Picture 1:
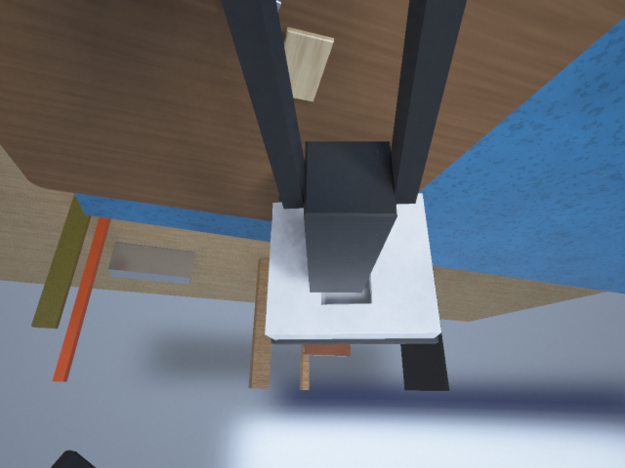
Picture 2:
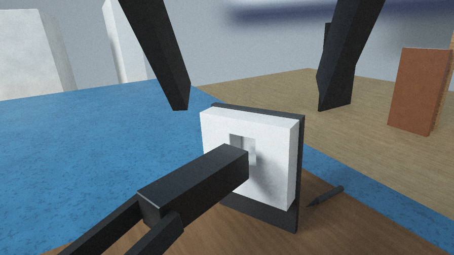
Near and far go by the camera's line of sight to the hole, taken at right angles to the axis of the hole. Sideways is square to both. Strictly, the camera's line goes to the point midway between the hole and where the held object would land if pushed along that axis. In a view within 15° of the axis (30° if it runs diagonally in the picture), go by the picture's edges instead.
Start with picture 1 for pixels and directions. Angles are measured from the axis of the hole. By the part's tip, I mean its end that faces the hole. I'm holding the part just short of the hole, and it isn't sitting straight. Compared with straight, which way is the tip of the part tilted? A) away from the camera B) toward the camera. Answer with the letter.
A
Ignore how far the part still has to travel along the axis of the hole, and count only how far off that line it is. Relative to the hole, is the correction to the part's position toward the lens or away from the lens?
Toward the lens
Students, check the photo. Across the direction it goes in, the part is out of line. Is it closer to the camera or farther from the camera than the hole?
Farther
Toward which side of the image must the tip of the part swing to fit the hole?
Right
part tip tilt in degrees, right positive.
-7
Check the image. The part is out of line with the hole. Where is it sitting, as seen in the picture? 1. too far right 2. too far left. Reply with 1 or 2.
2
